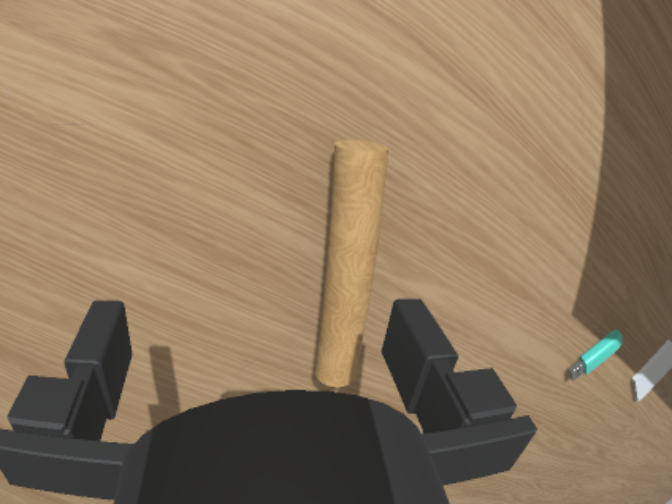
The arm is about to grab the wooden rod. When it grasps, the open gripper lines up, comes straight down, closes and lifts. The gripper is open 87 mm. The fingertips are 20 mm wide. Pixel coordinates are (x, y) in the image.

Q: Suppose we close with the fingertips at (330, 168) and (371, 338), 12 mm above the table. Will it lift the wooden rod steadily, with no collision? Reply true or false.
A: false
